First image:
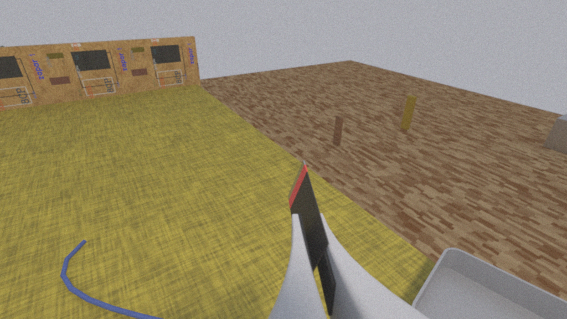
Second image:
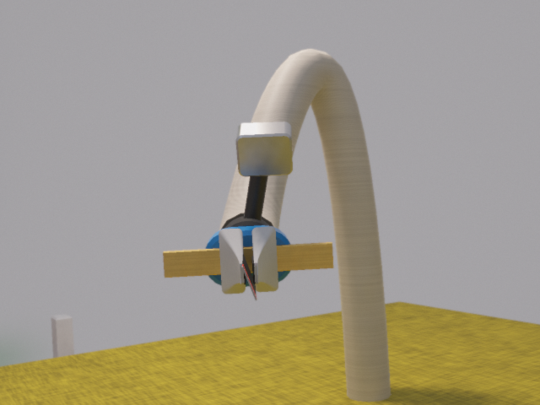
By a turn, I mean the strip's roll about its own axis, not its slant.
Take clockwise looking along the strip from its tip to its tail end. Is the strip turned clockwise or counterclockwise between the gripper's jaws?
Counterclockwise
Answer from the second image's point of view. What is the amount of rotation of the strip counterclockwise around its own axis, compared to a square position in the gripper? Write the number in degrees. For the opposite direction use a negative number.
19
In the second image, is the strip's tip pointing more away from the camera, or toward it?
Toward
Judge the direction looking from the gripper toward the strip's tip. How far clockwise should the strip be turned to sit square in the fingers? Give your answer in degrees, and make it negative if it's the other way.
-19
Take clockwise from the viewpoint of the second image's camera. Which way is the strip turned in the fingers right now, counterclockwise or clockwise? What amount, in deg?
Counterclockwise, 19°
